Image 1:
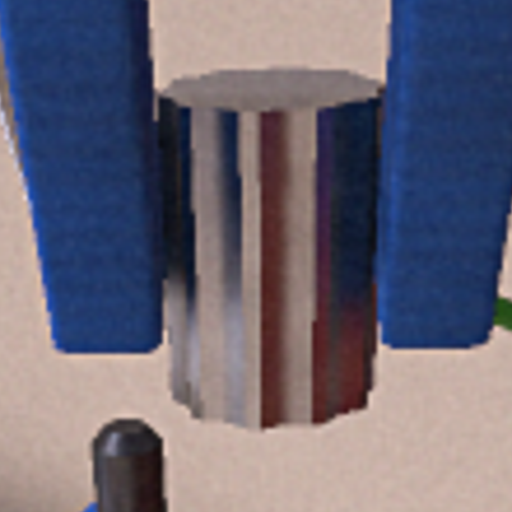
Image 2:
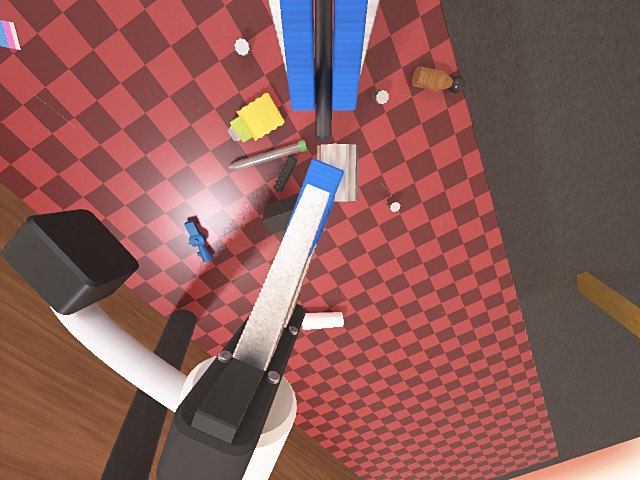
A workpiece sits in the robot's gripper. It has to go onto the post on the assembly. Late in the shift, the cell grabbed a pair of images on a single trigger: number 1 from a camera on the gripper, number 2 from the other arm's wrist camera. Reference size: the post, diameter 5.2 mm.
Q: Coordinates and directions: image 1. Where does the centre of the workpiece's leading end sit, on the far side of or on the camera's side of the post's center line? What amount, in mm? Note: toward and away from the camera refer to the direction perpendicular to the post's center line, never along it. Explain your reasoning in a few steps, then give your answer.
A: Image 1: leading end at [272, 391], post at [125, 426]
Image 2: leading end at [338, 146], post at [323, 140]
Let g be the gap along the axis, d the offset away from image 1's camera, and s the offset to the right in image 1
s ≈ 10.7 mm
In image 1 it looks 1.8 mm out along the axis: 0.94 g + 0.35 d - 0.02 s = 1.8
In image 2 it looks 5.2 mm across the axis (right is positive): 0.99 d + 0.16 s = 5.2
Solving: g = 0.8 mm, d = 3.5 mm
Final answer: 3.5 mm to the far side
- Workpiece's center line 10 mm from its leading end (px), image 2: [337, 174]
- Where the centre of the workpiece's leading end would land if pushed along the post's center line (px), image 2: [338, 143]
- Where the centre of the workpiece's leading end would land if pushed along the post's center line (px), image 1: [272, 402]
